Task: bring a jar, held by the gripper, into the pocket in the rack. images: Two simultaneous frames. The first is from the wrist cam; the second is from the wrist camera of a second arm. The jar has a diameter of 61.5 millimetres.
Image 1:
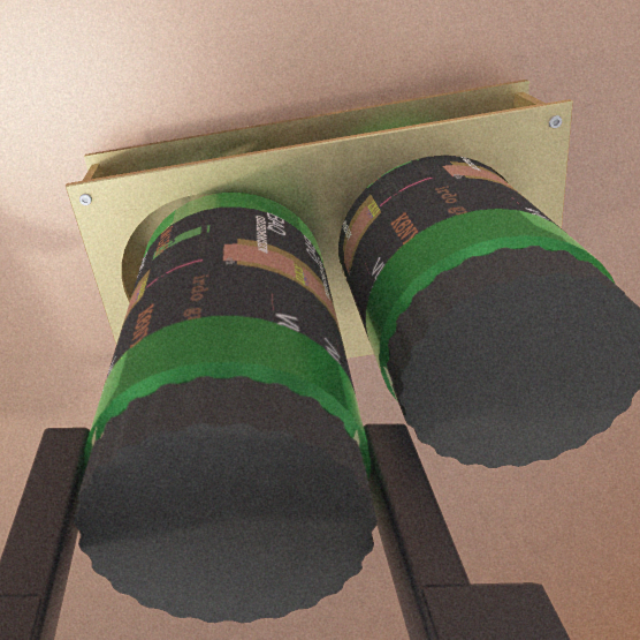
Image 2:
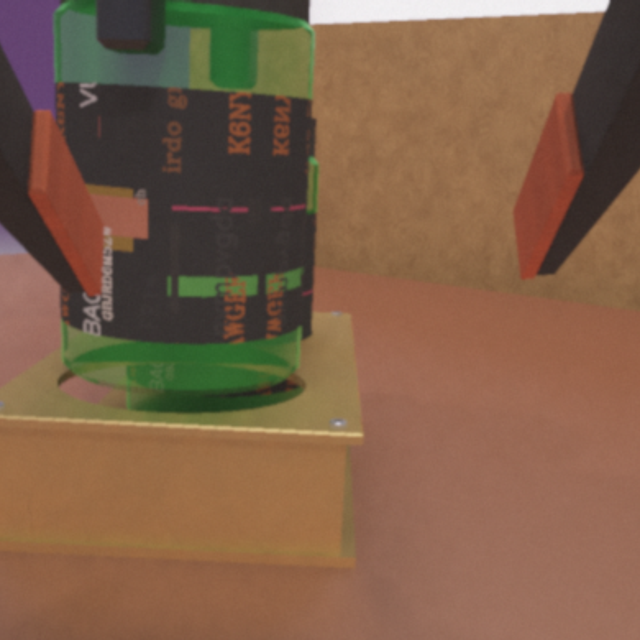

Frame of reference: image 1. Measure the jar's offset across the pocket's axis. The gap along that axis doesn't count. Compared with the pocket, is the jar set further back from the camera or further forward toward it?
Further forward
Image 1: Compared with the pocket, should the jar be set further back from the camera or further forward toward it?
Further back
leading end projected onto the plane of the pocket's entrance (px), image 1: x=232, y=268
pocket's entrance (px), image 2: x=184, y=380
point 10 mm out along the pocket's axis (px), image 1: x=210, y=291
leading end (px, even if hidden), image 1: x=232, y=272
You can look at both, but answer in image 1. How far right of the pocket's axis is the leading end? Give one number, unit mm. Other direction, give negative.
+7.6
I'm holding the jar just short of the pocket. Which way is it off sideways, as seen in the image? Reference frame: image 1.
Right.
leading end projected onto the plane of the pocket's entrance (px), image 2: x=183, y=373
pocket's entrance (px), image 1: x=211, y=276
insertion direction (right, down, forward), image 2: [-0.05, 0.97, 0.24]
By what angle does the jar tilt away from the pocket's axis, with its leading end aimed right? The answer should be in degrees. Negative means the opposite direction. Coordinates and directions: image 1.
+2
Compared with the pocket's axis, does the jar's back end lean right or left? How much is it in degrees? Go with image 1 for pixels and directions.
left, 2 degrees
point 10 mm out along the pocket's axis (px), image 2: x=184, y=342
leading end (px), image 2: x=183, y=364
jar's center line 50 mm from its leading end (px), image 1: x=229, y=369
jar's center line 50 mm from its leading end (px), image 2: x=185, y=170
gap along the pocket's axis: 2.3 mm
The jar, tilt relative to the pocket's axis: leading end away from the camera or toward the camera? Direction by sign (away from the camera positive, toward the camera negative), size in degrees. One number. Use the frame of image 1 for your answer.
-1
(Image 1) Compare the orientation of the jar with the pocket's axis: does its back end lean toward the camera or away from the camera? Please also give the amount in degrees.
away, 1 degree
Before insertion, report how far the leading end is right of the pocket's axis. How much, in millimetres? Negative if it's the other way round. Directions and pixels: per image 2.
-0.4
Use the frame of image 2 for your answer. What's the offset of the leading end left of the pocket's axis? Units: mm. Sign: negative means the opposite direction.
+0.4
